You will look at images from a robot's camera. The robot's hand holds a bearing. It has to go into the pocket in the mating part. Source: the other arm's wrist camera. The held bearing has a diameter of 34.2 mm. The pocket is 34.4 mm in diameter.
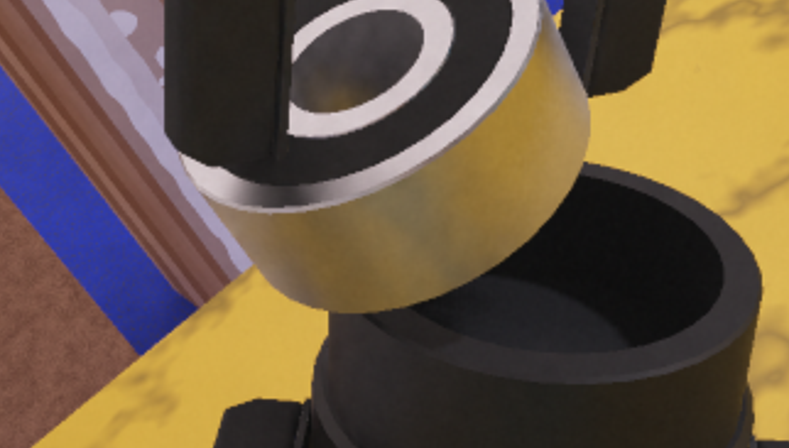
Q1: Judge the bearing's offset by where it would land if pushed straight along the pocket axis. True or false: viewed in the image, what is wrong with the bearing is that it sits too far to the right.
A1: False
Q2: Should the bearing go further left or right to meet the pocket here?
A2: right
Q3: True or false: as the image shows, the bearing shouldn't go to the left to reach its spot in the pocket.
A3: True
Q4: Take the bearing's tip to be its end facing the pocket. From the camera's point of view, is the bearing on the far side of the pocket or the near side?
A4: The near side
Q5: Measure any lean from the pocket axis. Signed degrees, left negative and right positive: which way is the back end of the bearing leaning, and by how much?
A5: -24°
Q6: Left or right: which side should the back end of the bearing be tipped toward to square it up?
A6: Right
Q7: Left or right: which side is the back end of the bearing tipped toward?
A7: Left
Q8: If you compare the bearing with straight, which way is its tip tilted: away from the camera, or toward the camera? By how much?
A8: Away from the camera, 18 degrees
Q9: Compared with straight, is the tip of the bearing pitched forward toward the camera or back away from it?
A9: The tip is pitched back away from the camera.
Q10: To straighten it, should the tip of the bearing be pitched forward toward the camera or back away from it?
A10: The tip should be pitched forward toward the camera.
